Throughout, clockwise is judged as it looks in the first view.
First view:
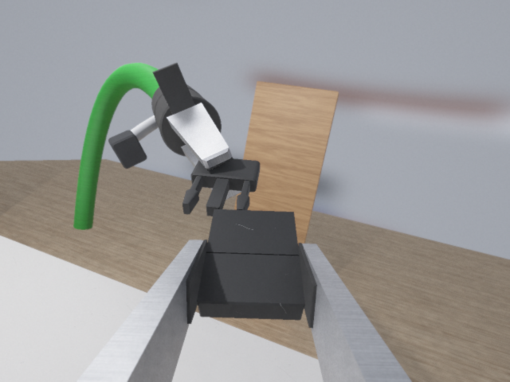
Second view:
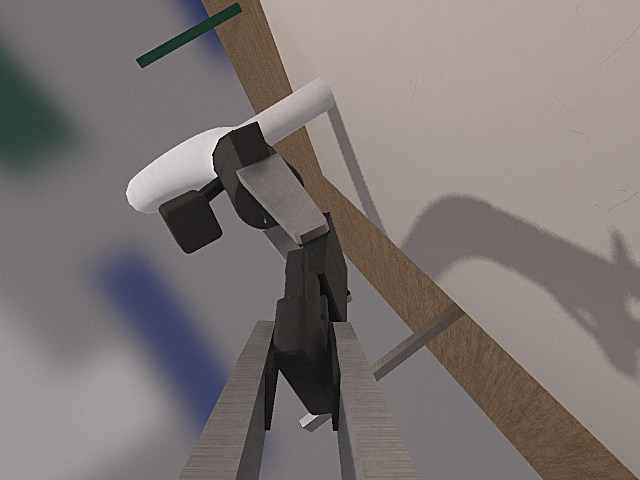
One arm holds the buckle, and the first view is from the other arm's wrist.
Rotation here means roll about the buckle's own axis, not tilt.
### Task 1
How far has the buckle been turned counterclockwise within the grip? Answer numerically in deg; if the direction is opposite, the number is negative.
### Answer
-19
